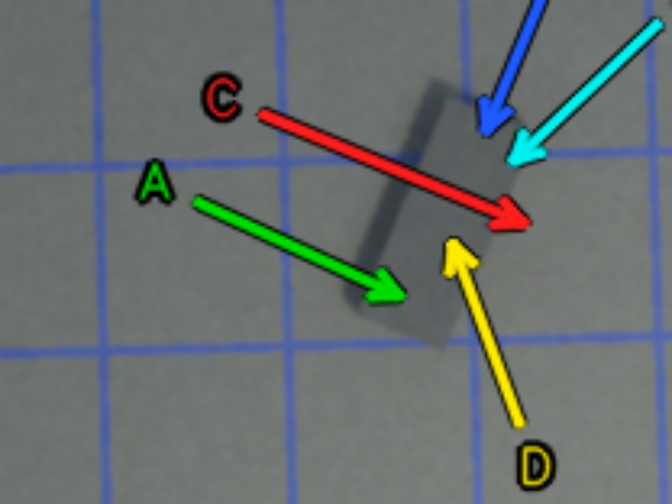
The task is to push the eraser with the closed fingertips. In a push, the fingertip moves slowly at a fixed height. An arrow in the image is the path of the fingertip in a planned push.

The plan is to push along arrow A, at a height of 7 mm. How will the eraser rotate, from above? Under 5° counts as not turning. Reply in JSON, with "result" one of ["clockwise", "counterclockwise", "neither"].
{"result": "counterclockwise"}
